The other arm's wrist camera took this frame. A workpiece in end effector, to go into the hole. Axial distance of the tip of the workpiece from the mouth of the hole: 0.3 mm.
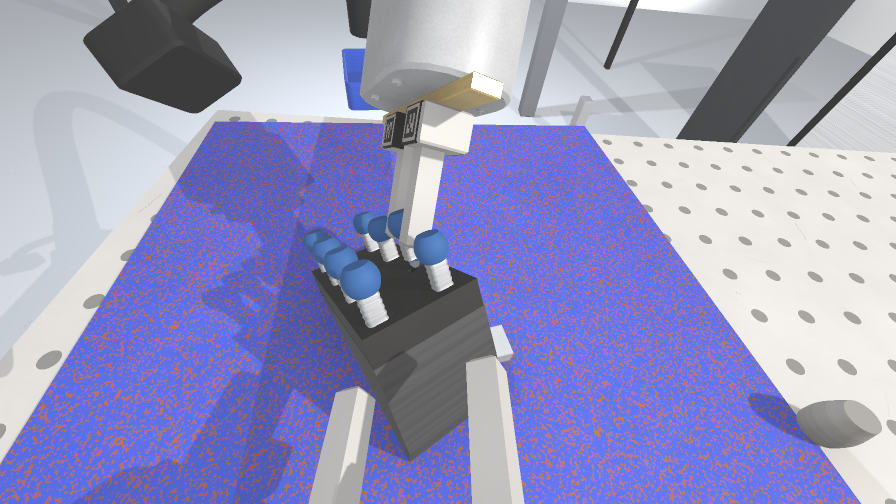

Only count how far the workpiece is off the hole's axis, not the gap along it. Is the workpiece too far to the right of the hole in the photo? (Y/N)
Y

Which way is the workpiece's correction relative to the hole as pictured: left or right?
Left

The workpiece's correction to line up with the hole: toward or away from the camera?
Toward

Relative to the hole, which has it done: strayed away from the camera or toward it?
away

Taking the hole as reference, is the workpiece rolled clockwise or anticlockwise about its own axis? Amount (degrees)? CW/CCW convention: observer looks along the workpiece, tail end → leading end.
Unclear from this view: probably between 5° clockwise and 41° anticlockwise. I'd look again from closer, or from another side.

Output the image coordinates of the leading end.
(416, 266)

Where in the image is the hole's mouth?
(413, 269)

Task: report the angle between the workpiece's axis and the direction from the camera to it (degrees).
68°

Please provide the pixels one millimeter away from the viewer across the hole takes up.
0.7

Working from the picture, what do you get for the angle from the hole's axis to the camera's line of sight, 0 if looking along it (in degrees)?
68°

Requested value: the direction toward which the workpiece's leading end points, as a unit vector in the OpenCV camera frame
[0.25, 0.90, 0.35]

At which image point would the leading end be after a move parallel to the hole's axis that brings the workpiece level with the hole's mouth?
(416, 266)
